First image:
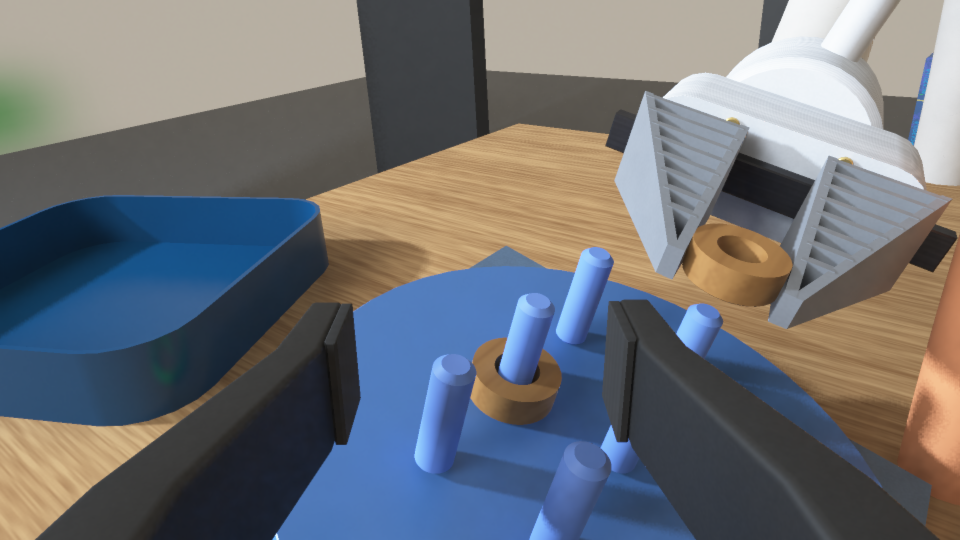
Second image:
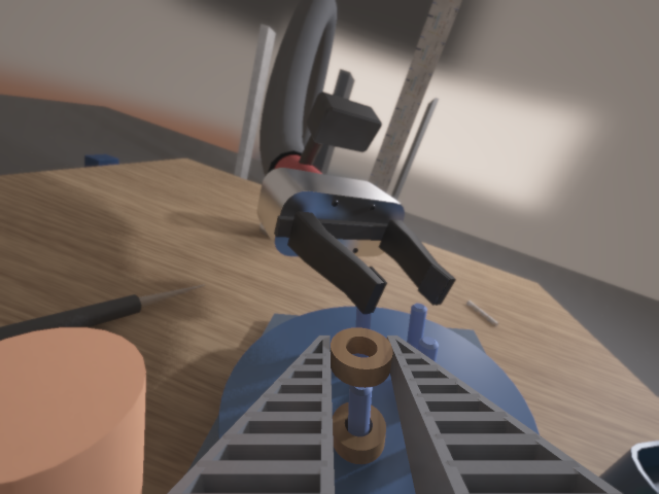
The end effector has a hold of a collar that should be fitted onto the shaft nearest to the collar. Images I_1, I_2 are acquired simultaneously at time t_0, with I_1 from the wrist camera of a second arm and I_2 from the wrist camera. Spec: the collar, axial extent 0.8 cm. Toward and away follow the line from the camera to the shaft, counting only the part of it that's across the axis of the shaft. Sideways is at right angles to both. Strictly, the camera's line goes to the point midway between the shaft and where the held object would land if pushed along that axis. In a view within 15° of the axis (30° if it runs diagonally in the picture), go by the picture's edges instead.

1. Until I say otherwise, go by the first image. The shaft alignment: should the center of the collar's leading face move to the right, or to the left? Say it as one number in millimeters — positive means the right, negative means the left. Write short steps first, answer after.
Leading end at [729, 278], shaft at [707, 311]
Gap along the axis ≈ 10.5 mm
Pushed straight on, it lands at [712, 311]
Its miss has a component of 4.1 px to the right
Scale that way ≈ 4.2 px/mm
Offset = 4.1 / 4.2 = 1.0 mm
Answer: -1.0
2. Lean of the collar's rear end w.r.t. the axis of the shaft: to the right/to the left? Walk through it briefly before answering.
Leading end at [729, 278]
10 mm back along its center line: [744, 243]
If it were straight, that would be at [746, 244]
The difference has a component of 1.6 px to the left
At about 4.52 px/mm, that's 1.6 / 4.52 = 0.4 mm
Its rear end leans asin(0.4 / 10) = 2° that way, so its leading end points to the right
Answer: left
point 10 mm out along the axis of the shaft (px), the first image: [723, 279]
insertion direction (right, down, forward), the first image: [-0.19, 0.80, 0.57]
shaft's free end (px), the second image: [360, 383]
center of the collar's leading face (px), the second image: [359, 364]
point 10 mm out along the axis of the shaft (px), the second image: [362, 364]
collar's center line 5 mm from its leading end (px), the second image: [360, 353]
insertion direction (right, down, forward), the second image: [0.00, 0.93, 0.37]
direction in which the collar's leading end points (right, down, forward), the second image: [-0.04, 0.93, 0.37]
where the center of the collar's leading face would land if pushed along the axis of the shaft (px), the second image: [358, 385]
